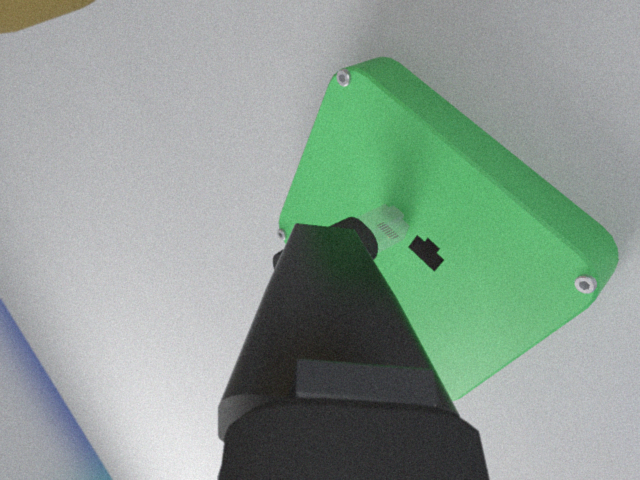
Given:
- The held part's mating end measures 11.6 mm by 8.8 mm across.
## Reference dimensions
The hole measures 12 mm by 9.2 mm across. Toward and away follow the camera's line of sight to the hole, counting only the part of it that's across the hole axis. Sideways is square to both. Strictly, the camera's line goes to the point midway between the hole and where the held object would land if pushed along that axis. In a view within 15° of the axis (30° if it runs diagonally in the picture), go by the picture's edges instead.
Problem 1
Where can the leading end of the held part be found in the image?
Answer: (394, 221)
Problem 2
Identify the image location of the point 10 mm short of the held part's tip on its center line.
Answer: (373, 232)
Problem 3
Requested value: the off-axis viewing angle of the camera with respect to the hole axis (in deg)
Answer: 43.4°
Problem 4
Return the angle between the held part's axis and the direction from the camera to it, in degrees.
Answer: 50.8°
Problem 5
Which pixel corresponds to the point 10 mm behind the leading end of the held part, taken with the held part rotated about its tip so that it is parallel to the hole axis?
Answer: (376, 233)
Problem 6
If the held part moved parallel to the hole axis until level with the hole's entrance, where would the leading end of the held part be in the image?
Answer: (396, 220)
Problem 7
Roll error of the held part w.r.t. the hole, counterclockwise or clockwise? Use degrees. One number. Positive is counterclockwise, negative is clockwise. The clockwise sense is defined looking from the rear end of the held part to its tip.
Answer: 8.2
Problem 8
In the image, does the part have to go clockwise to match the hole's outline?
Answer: Yes.
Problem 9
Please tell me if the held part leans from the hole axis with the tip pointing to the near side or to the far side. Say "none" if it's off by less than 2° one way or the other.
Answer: Near side
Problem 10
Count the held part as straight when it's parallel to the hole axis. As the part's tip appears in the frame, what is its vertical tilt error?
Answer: Tip tilted down
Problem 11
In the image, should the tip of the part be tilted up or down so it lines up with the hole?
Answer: up
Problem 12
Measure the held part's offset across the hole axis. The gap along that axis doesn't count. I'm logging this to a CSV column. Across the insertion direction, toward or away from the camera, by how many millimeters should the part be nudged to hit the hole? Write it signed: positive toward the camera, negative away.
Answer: 1
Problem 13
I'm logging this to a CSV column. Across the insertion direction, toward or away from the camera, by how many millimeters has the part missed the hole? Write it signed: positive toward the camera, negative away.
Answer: -1
